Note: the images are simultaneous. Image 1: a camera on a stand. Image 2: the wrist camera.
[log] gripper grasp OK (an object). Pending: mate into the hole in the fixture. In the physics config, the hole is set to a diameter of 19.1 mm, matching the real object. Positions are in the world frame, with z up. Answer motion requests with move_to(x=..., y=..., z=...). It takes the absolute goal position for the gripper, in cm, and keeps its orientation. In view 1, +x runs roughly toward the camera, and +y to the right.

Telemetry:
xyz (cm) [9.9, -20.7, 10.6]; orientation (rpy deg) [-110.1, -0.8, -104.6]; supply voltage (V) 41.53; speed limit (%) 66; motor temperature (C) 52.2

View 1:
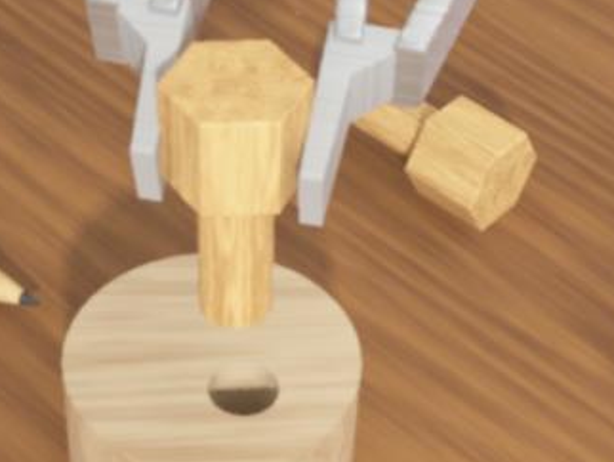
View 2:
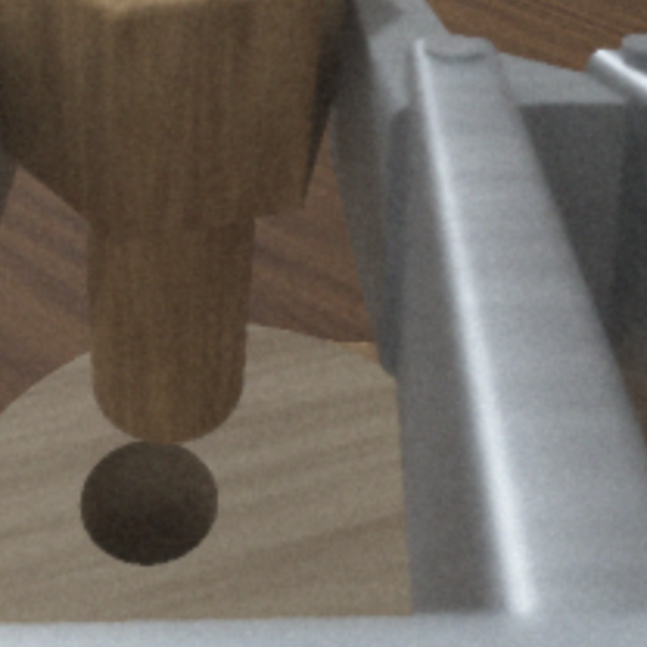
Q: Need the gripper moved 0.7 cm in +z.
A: move_to(x=9.9, y=-20.7, z=11.3)
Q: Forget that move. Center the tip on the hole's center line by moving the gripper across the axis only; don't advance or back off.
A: move_to(x=10.2, y=-20.5, z=10.6)
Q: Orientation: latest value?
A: [-110.1, -0.8, -104.6]
